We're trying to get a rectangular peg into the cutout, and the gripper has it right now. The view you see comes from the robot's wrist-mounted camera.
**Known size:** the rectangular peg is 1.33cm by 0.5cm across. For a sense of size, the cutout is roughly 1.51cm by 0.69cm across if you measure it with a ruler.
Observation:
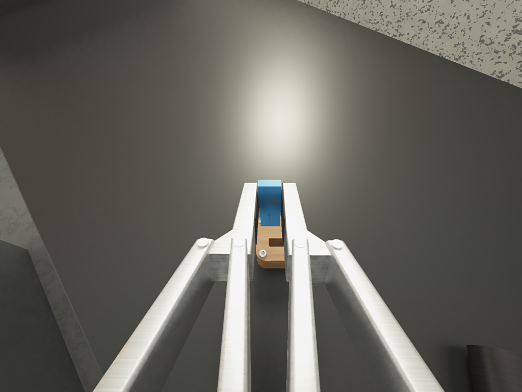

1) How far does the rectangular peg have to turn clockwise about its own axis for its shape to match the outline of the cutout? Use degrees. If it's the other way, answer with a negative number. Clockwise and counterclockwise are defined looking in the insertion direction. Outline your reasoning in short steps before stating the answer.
Across its tip, its midline runs from (260, 223) to (280, 223)
Matched to the cutout, that would run from (260, 223) to (279, 223)
So it's rolled about 1° clockwise
So: -1
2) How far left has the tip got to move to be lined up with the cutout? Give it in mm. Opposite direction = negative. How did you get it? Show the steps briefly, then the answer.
Tip at (270, 223), cutout at (278, 242)
Gap along the axis ≈ 30.7 mm
Pushed straight in, it lands at (270, 239)
Its miss has a component of 8.3 px left
Scale that way ≈ 1.24 px/mm
Offset = 8.3 / 1.24 = 6.7 mm
So: -6.7
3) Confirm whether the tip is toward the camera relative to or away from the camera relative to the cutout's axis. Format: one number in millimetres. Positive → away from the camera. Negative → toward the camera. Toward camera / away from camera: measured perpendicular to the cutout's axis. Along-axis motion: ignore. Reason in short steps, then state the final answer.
Tip at (270, 223), cutout at (278, 242)
Gap along the axis ≈ 30.7 mm
Pushed straight in, it lands at (270, 239)
Its miss has a component of 2.9 px away from the camera
Scale that way ≈ 1.19 px/mm
Offset = 2.9 / 1.19 = 2.4 mm
So: 2.4
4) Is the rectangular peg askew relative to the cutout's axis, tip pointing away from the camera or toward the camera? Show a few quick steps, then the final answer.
If it were straight, the rectangular peg would be seen about 24° from end-on
It's seen about 28° from end-on
Its top leans 28 - 24 = 4° away from the camera, so its tip points toward the camera
So: Toward
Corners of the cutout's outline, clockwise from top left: (268, 238), (287, 238), (288, 246), (269, 246)
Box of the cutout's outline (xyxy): [268, 238, 288, 246]
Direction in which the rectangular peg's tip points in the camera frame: [0.04, 0.58, 0.82]
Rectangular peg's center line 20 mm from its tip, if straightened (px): (270, 209)
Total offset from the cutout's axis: 7.1 mm
